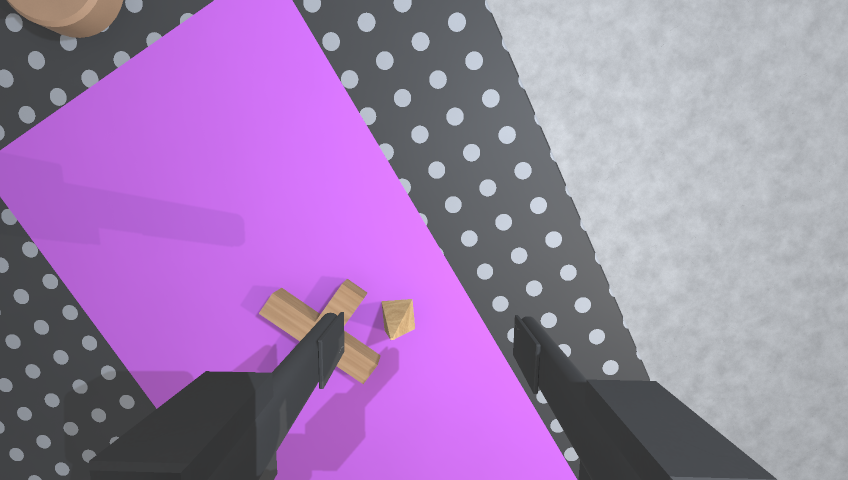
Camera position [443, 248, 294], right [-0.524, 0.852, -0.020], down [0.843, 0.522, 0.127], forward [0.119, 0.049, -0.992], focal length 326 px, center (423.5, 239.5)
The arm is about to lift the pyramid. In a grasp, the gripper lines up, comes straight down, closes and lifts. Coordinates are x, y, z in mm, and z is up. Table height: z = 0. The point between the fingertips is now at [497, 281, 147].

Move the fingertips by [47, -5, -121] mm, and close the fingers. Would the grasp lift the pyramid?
Yes.

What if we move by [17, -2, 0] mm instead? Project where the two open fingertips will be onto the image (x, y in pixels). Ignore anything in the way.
[323, 358] and [490, 361]

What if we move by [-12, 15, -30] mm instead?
[391, 306] and [534, 309]

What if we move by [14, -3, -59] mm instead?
[353, 310] and [475, 312]

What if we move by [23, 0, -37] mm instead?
[342, 336] and [476, 339]

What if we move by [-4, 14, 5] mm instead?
[372, 345] and [547, 349]

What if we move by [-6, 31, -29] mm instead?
[410, 329] and [552, 332]

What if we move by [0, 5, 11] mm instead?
[346, 347] and [528, 351]

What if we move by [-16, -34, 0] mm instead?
[297, 266] and [470, 269]
